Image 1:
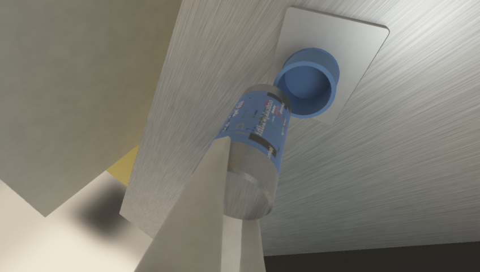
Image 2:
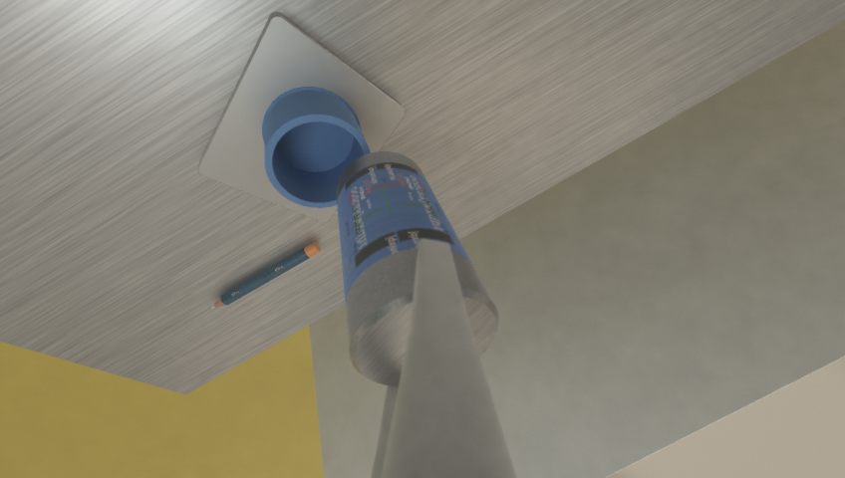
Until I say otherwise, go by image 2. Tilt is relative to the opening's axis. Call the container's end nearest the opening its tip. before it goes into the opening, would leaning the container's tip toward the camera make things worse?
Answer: no
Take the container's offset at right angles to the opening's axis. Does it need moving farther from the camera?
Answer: No.
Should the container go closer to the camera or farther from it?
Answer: Closer
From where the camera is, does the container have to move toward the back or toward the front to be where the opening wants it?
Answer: front
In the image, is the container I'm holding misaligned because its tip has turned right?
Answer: Yes
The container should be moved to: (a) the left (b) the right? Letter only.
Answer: a
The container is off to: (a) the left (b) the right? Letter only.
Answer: b
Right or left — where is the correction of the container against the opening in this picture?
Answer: Left
